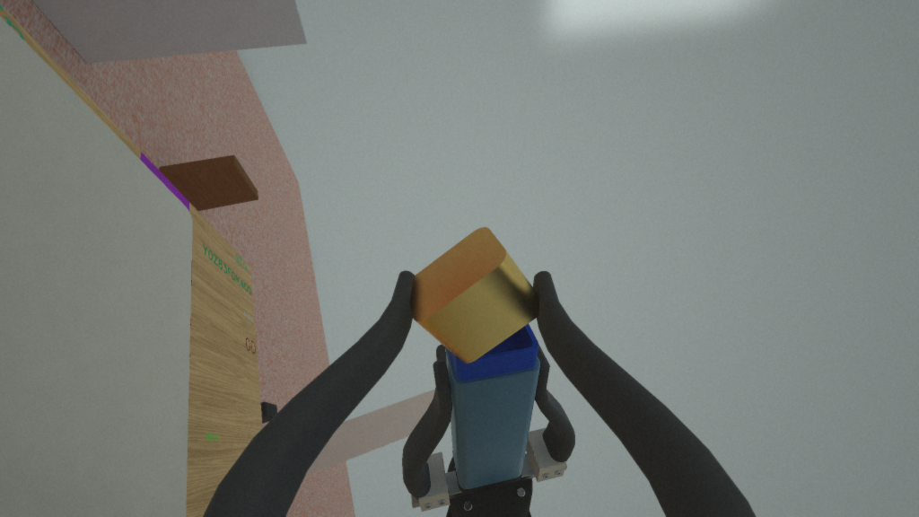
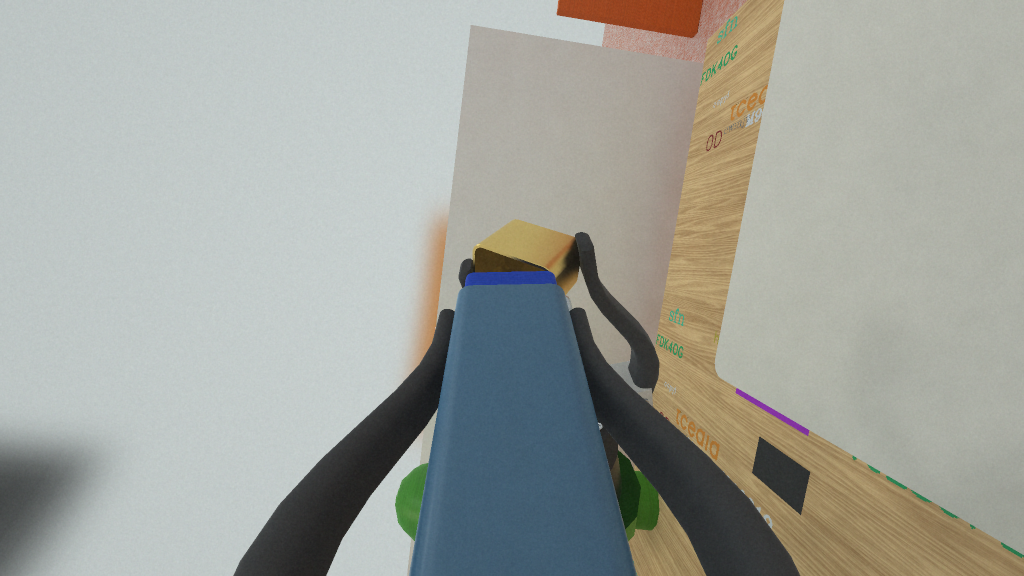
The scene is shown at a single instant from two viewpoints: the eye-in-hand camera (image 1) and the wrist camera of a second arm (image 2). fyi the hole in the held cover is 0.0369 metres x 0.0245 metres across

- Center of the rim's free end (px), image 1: x=492, y=334
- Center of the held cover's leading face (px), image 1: x=493, y=316
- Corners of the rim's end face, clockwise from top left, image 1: x=447, y=322, x=521, y=310, x=541, y=348, x=457, y=363
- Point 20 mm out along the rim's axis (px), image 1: x=493, y=299
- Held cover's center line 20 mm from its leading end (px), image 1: x=467, y=288
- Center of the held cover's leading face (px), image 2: x=509, y=282
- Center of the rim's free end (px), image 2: x=510, y=296
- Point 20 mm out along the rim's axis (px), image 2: x=509, y=271
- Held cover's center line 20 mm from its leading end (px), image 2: x=532, y=262
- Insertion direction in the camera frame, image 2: [0.02, 0.54, -0.84]
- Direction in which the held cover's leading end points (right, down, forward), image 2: [-0.51, 0.49, -0.71]
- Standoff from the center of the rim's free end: 11 mm
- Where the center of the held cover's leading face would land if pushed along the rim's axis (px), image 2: x=510, y=296
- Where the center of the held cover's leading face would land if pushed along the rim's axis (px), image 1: x=492, y=335
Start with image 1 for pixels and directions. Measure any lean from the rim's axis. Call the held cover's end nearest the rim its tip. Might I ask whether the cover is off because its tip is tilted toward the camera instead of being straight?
No
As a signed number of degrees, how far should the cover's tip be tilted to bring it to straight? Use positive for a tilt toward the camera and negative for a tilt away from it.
+10°
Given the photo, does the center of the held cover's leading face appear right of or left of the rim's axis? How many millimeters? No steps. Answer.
0 mm
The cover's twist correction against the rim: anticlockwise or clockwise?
The twist correction is clockwise.
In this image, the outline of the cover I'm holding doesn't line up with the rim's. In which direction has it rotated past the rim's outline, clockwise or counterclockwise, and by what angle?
Counterclockwise, 4°.
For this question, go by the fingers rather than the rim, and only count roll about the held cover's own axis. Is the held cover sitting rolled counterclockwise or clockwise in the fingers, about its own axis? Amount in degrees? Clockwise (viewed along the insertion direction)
20 deg counterclockwise
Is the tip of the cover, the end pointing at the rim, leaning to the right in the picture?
Yes
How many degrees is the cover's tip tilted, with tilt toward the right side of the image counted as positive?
31°
